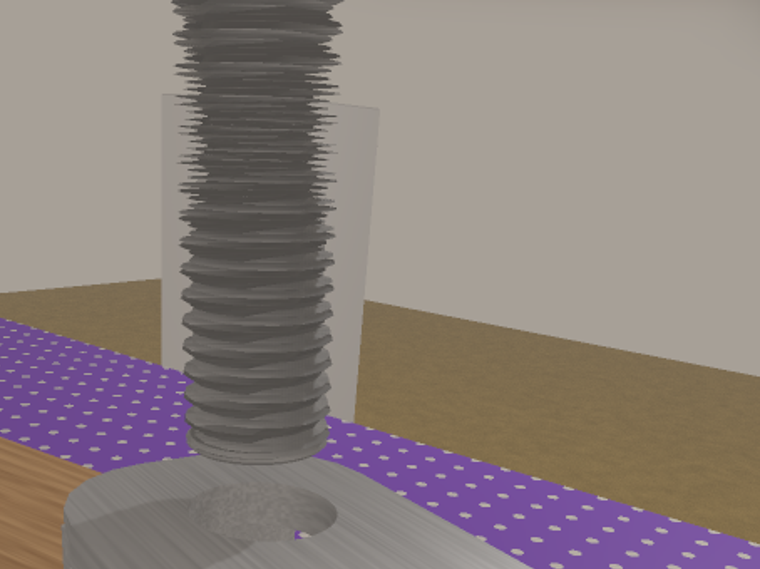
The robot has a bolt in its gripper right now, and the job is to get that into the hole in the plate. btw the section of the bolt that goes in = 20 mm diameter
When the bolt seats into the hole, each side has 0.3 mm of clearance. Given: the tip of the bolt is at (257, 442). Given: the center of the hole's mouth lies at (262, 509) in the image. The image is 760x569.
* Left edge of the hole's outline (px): (187, 506)
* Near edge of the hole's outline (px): (261, 541)
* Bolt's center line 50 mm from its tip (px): (258, 27)
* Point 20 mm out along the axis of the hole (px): (269, 366)
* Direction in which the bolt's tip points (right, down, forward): [-0.03, 0.92, 0.39]
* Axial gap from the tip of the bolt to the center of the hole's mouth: 8.7 mm
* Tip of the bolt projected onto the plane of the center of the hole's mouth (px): (254, 500)
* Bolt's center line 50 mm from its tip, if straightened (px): (274, 28)
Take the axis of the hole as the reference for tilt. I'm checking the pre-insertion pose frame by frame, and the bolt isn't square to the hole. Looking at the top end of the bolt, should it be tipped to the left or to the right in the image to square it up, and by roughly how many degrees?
To the right, about 2°
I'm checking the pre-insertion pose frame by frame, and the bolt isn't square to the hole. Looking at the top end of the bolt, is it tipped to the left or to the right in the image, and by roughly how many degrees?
To the left, about 2°
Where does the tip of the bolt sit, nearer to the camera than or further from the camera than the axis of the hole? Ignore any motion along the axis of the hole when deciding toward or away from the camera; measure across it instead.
Further
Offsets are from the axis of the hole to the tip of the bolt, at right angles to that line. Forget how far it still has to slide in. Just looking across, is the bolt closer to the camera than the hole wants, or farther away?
farther away
